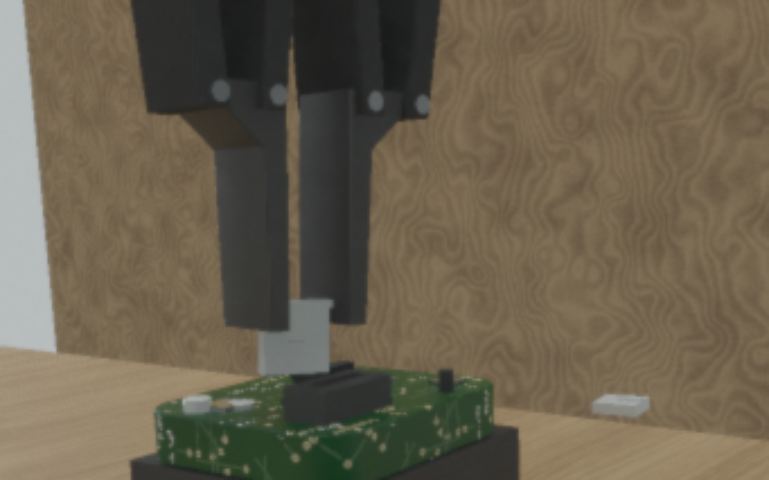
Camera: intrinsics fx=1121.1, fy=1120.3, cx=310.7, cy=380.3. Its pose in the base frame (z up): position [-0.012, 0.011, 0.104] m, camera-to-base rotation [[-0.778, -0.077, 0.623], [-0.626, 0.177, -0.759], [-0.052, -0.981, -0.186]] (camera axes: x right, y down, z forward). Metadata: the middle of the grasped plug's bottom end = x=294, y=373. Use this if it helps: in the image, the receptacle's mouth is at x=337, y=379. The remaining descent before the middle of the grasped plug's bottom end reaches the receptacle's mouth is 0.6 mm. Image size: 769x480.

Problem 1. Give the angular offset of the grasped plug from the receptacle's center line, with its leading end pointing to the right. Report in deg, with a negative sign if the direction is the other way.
-2

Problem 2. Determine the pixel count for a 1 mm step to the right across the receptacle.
4.2

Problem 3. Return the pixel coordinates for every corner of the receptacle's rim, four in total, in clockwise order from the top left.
x=306, y=385, x=352, y=372, x=367, y=374, x=322, y=386

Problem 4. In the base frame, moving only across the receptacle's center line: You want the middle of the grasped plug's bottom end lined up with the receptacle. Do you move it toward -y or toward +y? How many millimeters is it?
-y, 1 mm

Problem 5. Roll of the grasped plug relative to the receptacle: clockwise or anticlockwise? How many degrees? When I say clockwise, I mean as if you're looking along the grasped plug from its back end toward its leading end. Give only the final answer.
Clockwise, 28°

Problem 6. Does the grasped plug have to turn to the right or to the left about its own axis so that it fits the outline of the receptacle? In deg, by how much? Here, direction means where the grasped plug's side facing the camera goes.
Right, 28°

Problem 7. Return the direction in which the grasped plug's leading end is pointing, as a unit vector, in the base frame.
[0.01, 0.06, -1.00]

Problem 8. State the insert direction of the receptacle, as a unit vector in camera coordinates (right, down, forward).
[0.05, 0.98, 0.19]

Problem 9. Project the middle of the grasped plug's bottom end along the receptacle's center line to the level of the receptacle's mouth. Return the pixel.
x=294, y=376

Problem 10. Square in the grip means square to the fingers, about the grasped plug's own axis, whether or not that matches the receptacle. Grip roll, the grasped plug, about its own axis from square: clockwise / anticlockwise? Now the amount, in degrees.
Clockwise, 15°

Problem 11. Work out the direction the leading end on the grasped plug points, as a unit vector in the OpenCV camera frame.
[0.01, 0.99, 0.15]

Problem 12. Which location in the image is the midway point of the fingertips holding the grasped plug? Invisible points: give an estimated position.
x=295, y=325

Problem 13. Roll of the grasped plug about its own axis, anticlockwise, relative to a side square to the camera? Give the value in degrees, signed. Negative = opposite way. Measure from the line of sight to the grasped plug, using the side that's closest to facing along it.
+21

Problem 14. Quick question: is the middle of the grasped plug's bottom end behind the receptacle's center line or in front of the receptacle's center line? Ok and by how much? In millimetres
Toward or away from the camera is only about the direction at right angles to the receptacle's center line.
Can't tell exactly from this view: somewhere between 2 mm behind and 15 mm behind. A closer look or another angle would help.
